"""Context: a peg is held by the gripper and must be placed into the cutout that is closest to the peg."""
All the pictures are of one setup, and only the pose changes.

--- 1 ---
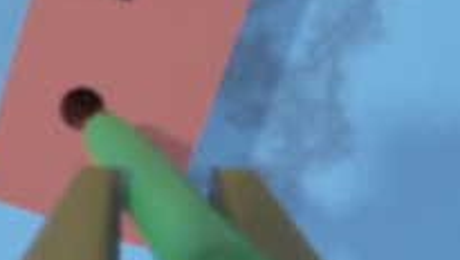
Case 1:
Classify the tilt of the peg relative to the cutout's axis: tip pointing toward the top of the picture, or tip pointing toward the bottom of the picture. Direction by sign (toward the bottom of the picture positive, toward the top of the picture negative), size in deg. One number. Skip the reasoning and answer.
3.1

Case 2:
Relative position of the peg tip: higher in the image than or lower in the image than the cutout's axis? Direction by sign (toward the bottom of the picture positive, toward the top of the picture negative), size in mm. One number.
1
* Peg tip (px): (106, 137)
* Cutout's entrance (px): (82, 109)

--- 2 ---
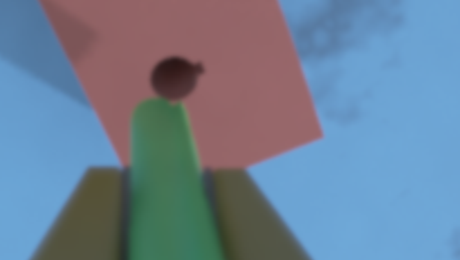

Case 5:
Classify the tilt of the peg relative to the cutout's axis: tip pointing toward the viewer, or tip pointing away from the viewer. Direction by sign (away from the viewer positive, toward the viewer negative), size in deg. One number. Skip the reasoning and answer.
11.8

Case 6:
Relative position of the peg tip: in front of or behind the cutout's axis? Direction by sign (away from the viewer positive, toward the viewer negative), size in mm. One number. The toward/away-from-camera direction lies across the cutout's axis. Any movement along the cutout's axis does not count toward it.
2
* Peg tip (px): (155, 120)
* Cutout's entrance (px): (174, 78)

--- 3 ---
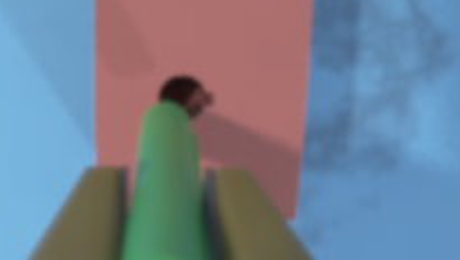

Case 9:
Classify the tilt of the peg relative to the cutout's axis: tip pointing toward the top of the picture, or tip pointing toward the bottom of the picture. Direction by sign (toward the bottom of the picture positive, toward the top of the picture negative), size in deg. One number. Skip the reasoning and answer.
1.3

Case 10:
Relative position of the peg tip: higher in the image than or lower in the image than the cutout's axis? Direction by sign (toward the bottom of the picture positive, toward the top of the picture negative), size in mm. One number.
3
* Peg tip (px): (165, 126)
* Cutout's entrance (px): (182, 98)

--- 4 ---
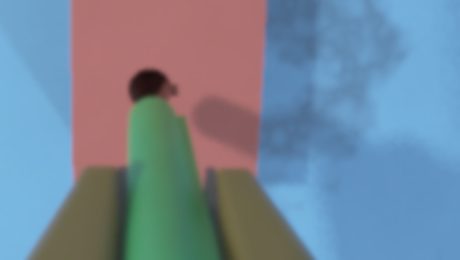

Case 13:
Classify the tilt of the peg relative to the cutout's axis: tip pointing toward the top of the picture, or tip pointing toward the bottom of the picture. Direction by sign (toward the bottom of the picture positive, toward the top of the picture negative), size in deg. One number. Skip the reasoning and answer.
0.0

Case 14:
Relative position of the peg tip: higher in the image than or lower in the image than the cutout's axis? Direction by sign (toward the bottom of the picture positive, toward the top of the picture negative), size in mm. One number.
0
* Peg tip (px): (153, 120)
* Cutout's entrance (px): (149, 89)
